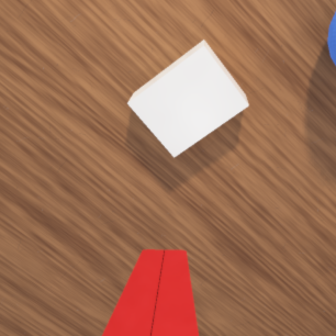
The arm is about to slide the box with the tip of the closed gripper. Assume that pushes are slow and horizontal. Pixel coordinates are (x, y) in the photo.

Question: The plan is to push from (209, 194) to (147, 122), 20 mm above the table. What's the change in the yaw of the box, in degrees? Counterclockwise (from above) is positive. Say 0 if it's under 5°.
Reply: -36
